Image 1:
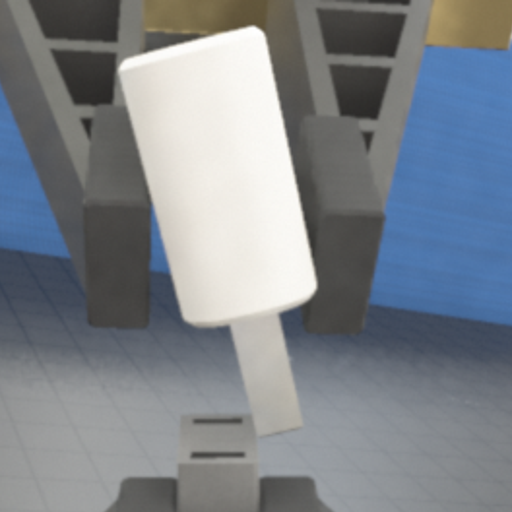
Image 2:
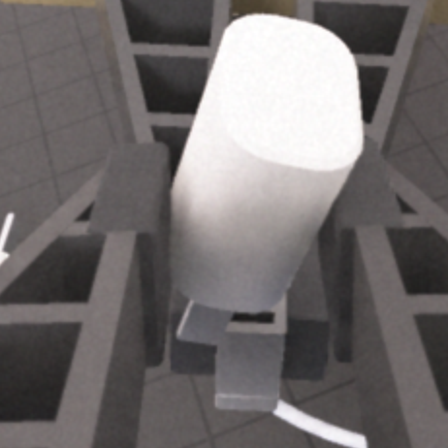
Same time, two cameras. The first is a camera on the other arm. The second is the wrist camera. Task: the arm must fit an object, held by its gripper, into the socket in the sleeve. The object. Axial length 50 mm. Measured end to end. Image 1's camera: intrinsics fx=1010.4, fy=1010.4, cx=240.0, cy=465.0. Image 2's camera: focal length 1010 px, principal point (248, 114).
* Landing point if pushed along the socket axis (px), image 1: (276, 423)

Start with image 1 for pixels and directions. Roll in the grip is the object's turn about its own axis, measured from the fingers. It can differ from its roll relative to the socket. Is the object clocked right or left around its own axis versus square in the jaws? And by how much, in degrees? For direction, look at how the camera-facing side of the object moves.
Left, 2°
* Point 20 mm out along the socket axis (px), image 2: (258, 201)
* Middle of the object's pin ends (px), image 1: (276, 417)
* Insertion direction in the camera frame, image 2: [-0.03, 0.72, 0.70]

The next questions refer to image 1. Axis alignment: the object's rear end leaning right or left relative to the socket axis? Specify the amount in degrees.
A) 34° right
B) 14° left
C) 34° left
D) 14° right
B

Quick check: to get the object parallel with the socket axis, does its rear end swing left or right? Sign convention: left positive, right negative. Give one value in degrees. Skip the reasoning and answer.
-14
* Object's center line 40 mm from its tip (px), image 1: (207, 125)
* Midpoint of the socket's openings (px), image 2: (253, 283)

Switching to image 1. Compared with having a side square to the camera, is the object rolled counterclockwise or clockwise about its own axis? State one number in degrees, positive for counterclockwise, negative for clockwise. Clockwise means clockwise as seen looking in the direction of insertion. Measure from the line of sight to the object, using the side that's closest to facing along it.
0
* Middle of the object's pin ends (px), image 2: (199, 304)
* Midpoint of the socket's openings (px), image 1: (217, 437)
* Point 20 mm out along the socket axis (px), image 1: (216, 291)

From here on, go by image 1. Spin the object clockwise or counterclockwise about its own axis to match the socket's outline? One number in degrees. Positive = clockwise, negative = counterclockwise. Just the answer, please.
2

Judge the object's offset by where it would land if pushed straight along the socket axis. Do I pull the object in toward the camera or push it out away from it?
Pull it in toward the camera, 5.4 mm.

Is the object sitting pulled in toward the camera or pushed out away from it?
Pushed out away from the camera, 5.4 mm.
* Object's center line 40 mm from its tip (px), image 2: (271, 134)

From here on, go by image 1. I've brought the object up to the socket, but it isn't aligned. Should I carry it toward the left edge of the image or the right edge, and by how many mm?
The left edge, 8.1 mm

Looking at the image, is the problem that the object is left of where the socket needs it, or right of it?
It's right of it.
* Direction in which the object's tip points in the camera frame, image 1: [0.23, 0.90, 0.36]
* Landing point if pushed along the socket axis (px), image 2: (199, 307)

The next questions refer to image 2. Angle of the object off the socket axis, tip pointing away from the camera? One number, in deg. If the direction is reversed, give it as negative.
1

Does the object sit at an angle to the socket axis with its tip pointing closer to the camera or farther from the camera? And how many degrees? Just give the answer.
Farther, 1°
